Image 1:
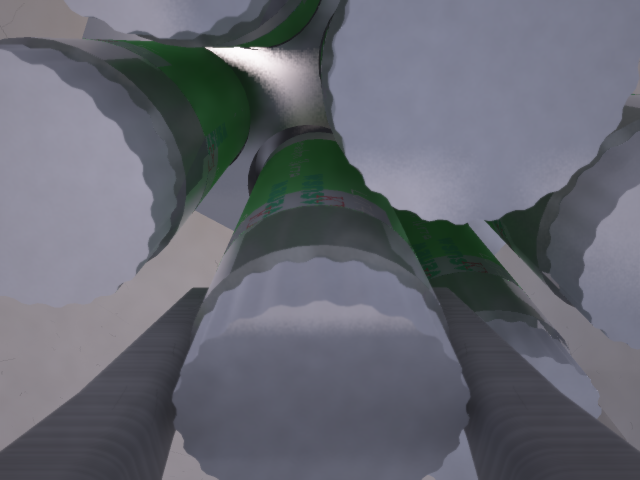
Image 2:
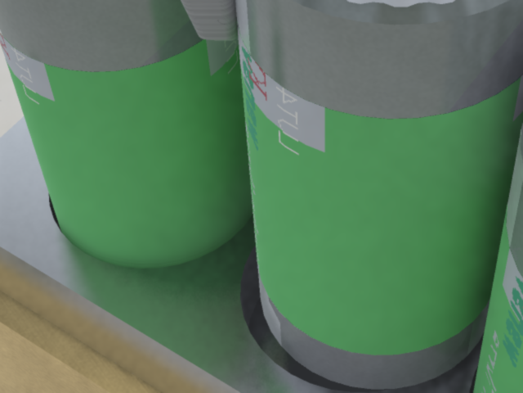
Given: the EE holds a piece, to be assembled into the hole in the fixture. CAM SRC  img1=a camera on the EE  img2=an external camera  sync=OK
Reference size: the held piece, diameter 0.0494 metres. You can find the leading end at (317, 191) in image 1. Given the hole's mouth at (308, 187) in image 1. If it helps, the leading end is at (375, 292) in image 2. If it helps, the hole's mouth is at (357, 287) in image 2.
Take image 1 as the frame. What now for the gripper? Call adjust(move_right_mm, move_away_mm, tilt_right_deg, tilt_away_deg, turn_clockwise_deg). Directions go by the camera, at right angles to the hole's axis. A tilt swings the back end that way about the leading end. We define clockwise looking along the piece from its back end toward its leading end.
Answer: adjust(-3.8, -1.3, -1, 0, 0)
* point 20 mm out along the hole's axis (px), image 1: (307, 204)
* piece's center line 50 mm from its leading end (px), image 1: (318, 244)
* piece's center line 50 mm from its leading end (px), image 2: (384, 135)
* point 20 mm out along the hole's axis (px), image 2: (358, 231)
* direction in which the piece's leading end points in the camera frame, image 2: [0.04, 0.63, 0.78]
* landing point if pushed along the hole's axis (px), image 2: (375, 293)
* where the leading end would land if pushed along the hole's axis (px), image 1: (317, 190)
